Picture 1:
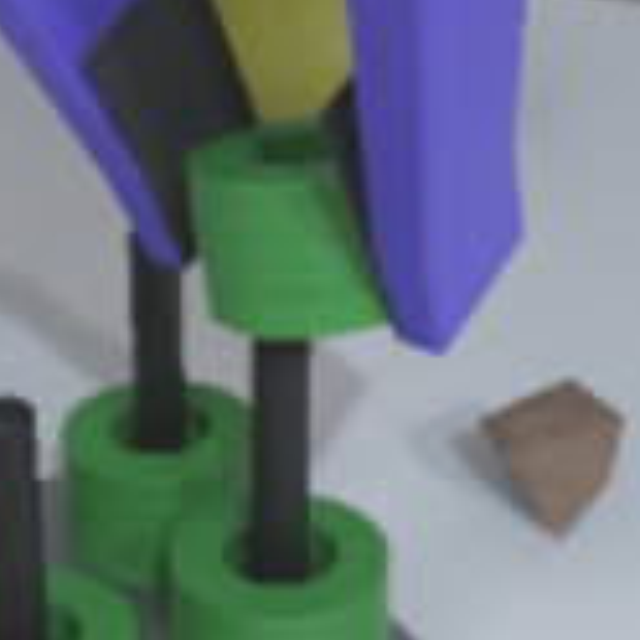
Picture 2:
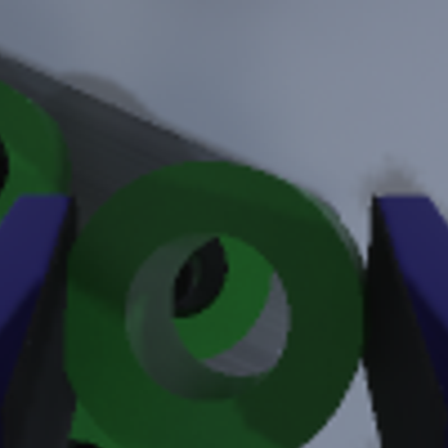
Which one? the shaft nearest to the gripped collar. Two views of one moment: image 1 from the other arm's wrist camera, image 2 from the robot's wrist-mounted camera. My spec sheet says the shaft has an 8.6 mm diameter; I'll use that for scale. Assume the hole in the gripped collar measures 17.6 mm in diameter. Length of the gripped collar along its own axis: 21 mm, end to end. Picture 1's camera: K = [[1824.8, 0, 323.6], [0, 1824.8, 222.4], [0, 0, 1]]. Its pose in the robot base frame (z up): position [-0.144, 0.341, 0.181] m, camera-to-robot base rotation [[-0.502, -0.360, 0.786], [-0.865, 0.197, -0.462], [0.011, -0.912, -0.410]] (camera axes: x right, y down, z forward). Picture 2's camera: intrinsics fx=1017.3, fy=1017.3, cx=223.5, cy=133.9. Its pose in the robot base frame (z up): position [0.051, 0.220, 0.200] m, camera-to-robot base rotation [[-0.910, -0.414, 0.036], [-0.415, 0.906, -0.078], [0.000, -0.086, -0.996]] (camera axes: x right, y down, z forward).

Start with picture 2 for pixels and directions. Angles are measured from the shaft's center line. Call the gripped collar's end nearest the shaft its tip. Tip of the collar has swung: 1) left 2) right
2
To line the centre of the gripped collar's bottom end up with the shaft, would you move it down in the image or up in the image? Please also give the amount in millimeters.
Up, 3 mm
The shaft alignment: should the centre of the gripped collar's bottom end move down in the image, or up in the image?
Up
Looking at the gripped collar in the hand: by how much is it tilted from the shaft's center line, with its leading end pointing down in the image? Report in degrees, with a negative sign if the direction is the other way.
1
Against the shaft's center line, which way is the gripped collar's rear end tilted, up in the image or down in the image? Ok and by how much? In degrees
Up, 1°
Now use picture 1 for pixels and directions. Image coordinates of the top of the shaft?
[280, 337]
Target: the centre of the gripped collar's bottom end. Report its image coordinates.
[330, 293]
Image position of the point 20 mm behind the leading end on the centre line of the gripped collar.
[309, 151]
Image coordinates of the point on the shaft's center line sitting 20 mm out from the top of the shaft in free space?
[280, 207]
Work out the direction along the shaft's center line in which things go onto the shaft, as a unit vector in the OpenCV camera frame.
[-0.01, 0.91, 0.41]
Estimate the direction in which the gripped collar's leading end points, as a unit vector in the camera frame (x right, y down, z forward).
[0.13, 0.95, 0.29]
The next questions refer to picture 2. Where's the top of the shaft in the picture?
[163, 278]
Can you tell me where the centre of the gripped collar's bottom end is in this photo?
[239, 303]
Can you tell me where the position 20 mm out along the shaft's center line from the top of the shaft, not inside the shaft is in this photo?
[153, 288]
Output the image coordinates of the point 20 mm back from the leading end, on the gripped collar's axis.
[207, 316]
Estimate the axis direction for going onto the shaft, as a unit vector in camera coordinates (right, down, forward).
[0.00, 0.09, 1.00]
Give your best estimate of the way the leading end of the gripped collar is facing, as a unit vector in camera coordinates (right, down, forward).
[0.19, 0.10, 0.98]
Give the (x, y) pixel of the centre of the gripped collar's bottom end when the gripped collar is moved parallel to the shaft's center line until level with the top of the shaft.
[238, 297]
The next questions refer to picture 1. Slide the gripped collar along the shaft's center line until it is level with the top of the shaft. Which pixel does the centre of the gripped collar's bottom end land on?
[329, 364]
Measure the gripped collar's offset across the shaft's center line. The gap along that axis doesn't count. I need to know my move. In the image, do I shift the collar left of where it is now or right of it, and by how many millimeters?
Left of it, 7 mm
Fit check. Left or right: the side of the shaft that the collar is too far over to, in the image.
Right
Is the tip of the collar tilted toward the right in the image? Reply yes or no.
yes
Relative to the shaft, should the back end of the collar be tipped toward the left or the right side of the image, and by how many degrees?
Toward the right side, 8 degrees
